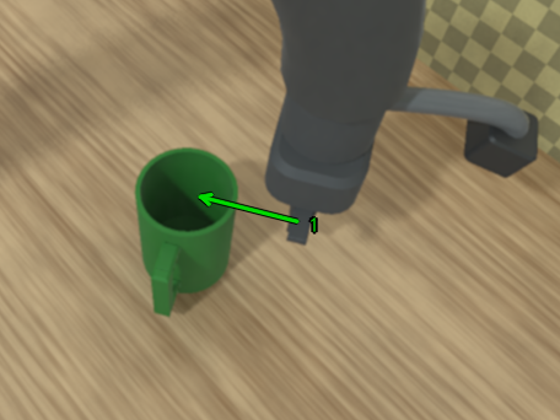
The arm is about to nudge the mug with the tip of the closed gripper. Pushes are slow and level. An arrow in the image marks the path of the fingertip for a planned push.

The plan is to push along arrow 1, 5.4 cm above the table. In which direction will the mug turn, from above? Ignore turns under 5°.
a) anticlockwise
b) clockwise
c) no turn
a

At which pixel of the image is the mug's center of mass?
(183, 235)

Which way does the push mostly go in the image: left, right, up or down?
left

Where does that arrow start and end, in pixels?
From (297, 221) to (200, 196)
